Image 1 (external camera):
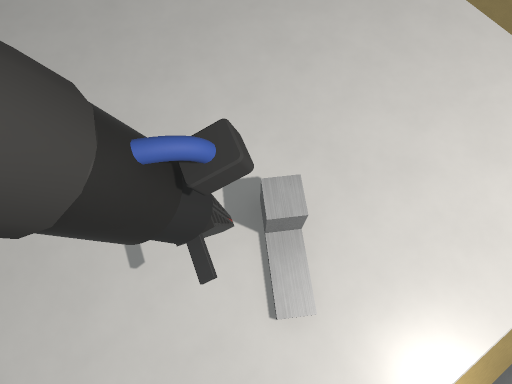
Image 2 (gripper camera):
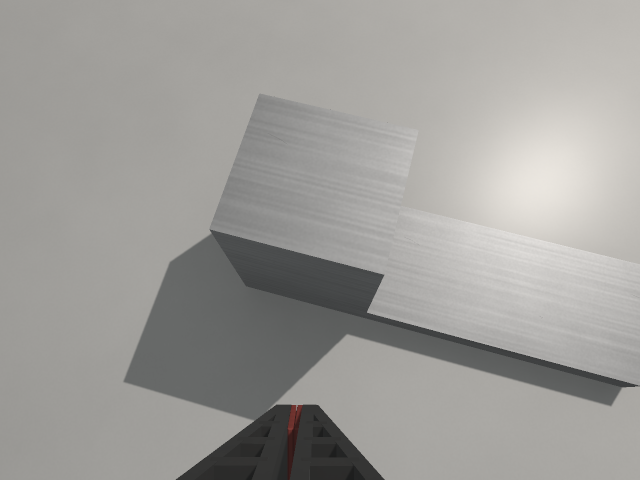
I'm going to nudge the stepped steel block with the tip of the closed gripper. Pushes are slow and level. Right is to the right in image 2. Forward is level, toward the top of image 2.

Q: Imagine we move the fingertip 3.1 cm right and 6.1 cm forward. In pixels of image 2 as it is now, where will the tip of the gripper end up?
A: (393, 229)

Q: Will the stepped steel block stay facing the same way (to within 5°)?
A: No.
